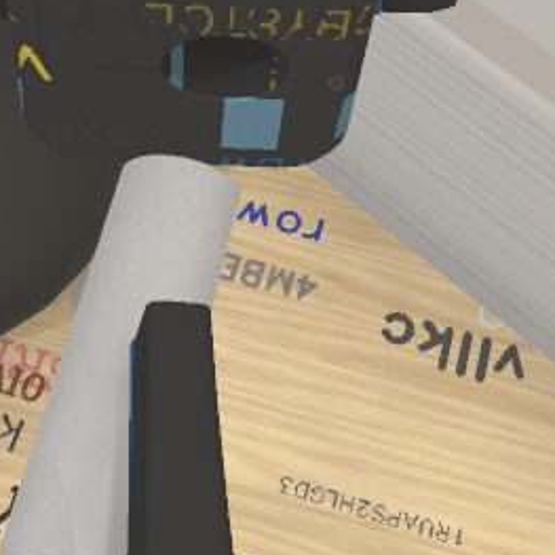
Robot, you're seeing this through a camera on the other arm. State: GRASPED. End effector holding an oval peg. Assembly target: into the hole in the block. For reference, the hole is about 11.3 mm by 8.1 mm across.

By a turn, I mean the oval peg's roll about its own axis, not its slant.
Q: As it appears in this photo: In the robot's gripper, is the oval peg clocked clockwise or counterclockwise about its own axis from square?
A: counterclockwise
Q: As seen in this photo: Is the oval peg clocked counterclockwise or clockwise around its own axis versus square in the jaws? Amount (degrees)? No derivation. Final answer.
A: 10.1° counterclockwise
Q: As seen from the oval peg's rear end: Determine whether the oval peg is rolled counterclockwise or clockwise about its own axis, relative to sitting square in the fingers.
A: counterclockwise
